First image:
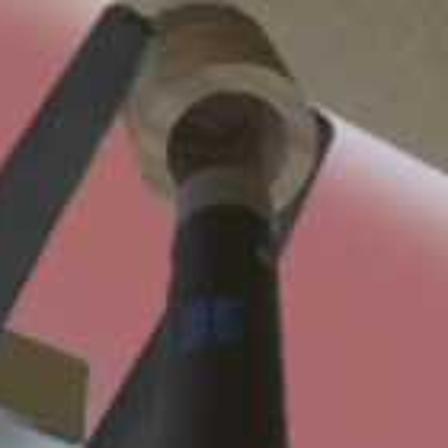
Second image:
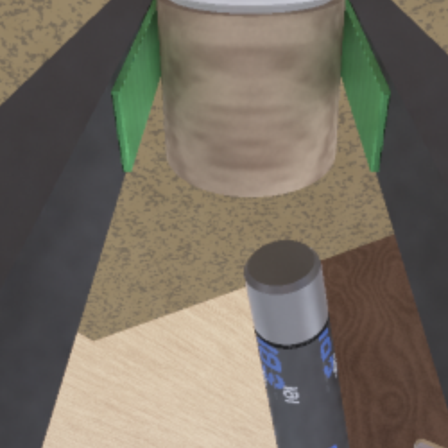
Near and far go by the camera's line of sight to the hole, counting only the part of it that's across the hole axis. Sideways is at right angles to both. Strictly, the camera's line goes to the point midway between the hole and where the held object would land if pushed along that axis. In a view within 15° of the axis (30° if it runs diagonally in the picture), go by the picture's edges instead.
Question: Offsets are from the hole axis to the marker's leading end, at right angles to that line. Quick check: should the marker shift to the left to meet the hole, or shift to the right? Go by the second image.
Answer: It should shift to the left.
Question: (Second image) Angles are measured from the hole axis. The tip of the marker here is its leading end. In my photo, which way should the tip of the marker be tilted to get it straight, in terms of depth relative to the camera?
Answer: Toward the camera
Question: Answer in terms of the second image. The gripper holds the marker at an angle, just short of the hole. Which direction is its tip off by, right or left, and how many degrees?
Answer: Left, 10 degrees
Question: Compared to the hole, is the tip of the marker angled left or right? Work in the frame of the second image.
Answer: Left.
